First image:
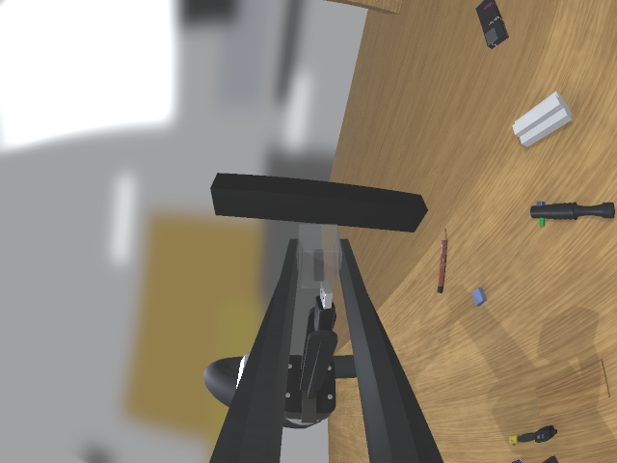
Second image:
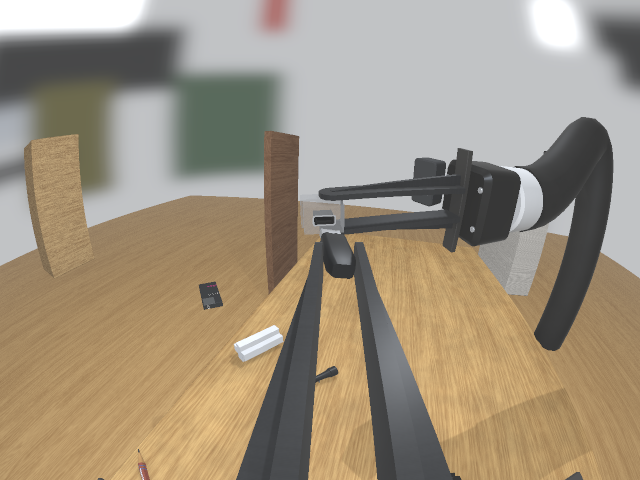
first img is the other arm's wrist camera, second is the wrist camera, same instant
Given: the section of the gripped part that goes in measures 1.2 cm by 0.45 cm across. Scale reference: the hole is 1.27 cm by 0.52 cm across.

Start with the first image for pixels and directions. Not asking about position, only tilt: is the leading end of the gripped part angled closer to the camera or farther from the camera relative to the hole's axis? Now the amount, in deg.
1° farther

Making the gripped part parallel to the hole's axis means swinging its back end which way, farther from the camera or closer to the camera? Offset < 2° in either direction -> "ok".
ok

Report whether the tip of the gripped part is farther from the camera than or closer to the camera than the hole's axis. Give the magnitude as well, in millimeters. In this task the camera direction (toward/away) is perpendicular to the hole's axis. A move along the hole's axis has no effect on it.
2.0 mm closer

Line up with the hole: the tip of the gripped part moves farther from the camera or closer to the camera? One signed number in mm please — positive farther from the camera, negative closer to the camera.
+2.0

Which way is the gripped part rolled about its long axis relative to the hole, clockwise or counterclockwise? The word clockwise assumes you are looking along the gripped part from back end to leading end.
Clockwise

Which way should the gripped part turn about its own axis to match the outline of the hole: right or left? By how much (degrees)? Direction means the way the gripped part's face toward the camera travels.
11° left

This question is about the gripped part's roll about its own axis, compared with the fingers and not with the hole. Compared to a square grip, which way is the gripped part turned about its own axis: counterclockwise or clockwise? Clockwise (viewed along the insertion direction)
Clockwise

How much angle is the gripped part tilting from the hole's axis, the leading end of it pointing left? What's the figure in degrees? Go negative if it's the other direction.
-2

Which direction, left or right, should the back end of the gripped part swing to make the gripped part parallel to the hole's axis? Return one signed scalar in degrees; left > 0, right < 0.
-2
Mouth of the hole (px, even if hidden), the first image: (318, 273)
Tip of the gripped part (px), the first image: (326, 287)
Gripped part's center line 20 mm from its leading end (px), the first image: (324, 311)
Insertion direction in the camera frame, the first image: [0.00, -0.88, -0.48]
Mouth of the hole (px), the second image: (324, 220)
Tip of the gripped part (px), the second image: (329, 232)
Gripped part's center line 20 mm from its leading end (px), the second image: (334, 247)
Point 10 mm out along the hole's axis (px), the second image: (326, 226)
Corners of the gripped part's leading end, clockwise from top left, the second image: (320, 228), (339, 230), (338, 237), (319, 235)
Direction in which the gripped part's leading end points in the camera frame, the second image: [-0.13, -0.42, 0.90]
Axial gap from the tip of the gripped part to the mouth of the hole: 8.3 mm
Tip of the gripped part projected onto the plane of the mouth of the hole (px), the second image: (327, 227)
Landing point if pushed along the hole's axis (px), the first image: (327, 275)

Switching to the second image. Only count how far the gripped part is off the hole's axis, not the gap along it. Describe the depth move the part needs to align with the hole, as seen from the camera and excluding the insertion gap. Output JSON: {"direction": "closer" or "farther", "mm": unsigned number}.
{"direction": "closer", "mm": 5.3}

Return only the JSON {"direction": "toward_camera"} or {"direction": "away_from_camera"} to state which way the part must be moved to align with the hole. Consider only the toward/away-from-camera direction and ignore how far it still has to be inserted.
{"direction": "toward_camera"}

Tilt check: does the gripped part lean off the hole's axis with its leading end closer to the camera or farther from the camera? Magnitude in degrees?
2° farther
